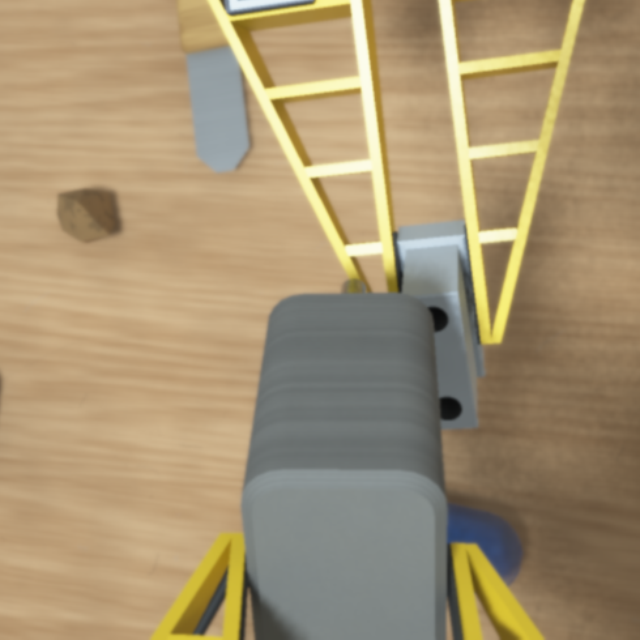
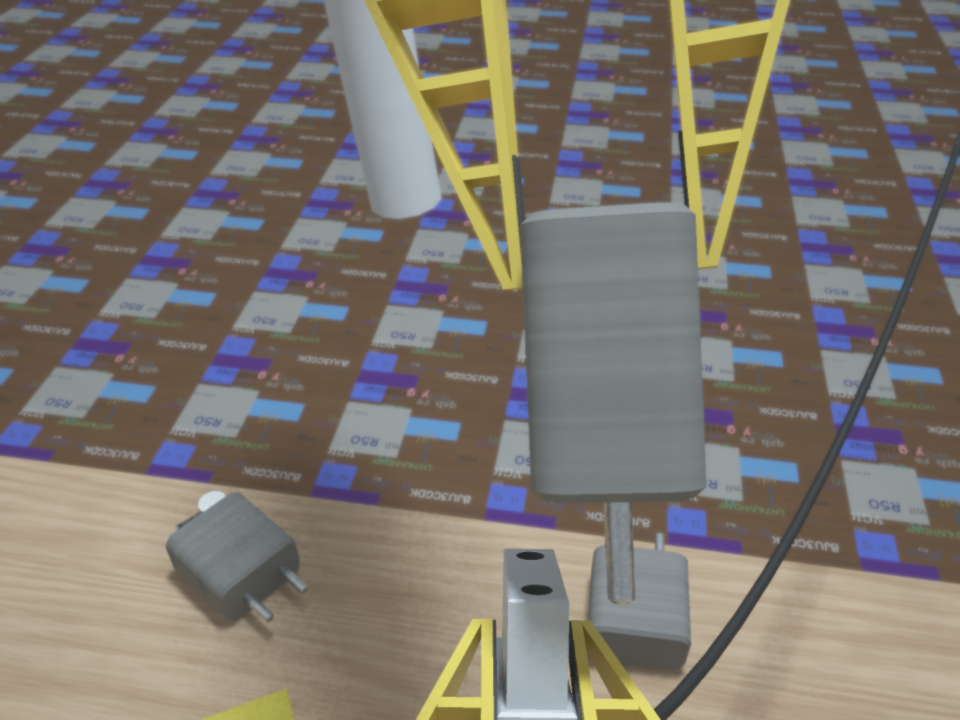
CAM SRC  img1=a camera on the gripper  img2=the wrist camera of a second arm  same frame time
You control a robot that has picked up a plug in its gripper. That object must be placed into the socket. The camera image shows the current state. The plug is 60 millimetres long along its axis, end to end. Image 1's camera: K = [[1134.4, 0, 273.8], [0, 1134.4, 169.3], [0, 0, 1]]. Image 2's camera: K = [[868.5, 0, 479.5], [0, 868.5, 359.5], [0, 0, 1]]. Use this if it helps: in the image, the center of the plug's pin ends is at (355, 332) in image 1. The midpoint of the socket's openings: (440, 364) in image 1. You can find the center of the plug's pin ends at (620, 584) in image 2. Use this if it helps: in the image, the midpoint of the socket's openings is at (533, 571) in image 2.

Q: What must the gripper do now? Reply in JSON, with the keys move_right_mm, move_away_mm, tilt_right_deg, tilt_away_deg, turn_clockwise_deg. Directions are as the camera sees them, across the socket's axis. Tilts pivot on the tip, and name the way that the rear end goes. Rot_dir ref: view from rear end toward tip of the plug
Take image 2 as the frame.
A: {"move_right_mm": -14.9, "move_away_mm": 7.0, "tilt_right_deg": 4, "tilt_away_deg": -3, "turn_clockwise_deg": -8}

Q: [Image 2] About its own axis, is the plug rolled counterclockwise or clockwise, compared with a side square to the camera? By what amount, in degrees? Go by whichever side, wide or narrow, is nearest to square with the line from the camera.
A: Counterclockwise, 1°

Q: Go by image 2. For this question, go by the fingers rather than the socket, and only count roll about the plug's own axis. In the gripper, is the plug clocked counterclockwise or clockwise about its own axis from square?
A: Counterclockwise
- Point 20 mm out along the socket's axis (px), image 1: (438, 433)
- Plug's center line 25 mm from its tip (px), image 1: (352, 423)
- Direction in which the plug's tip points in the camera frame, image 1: [0.08, -0.45, 0.89]
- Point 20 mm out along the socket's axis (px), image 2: (535, 460)
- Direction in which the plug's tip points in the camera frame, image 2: [0.04, 1.00, 0.01]
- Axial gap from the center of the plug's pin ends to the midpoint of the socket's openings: 0.8 mm
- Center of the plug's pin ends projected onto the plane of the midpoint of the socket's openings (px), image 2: (619, 589)
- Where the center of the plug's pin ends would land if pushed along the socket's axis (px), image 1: (355, 330)

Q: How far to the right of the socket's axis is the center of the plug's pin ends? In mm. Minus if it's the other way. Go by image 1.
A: -15.6

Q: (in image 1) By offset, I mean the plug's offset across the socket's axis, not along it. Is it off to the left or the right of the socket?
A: left

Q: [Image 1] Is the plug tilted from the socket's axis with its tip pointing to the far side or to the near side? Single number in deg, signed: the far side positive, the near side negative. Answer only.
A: -3

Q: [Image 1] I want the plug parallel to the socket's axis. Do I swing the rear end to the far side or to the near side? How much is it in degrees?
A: Near side, 3°
